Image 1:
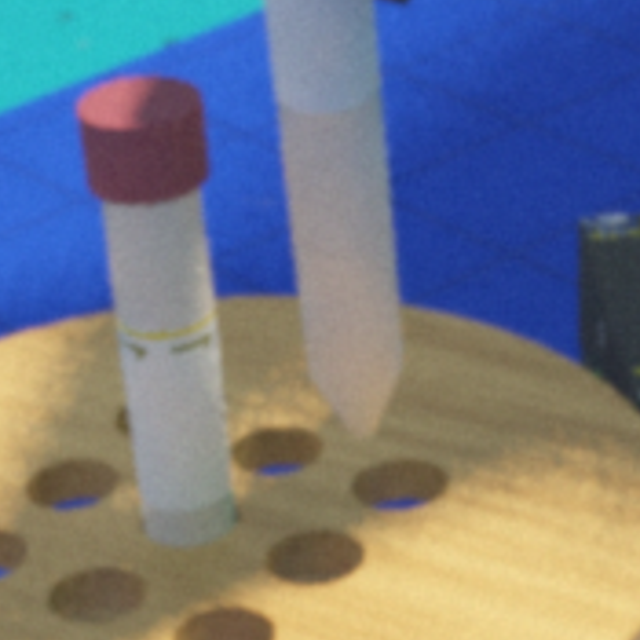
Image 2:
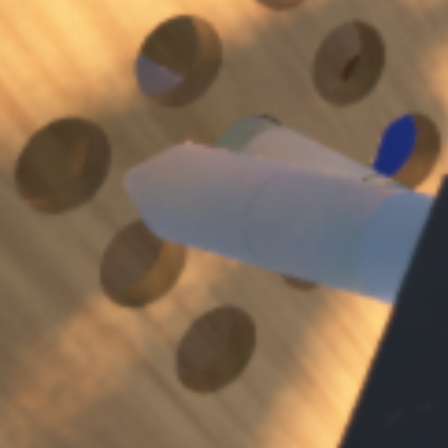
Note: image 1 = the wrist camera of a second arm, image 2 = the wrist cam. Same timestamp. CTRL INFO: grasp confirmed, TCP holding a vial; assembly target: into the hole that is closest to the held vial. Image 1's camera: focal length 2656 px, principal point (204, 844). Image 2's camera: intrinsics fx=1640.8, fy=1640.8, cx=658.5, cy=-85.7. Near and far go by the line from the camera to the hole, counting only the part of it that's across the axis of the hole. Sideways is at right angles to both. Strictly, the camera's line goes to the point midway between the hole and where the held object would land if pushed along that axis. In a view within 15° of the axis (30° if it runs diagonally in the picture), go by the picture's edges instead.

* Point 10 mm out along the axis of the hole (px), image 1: (394, 399)
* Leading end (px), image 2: (133, 179)
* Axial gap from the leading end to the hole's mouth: 7 mm
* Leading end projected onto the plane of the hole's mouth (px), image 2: (98, 158)
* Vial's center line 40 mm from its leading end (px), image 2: (397, 246)
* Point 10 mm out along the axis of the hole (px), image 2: (111, 195)
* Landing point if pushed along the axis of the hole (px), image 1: (367, 493)
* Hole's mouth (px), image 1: (399, 484)
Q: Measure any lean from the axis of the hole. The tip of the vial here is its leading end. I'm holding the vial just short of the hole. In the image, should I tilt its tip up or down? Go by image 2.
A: Up
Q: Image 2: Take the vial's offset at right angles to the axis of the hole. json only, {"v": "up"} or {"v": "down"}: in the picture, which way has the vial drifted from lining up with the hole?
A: {"v": "up"}
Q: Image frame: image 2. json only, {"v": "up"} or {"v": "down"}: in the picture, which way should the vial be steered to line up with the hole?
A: {"v": "down"}
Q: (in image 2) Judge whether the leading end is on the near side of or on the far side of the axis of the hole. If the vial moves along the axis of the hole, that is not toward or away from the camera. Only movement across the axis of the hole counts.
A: Far side
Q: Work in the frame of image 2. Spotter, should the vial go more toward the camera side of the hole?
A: Yes
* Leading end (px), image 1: (362, 431)
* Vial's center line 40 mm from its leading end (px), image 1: (327, 89)
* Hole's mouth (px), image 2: (64, 165)
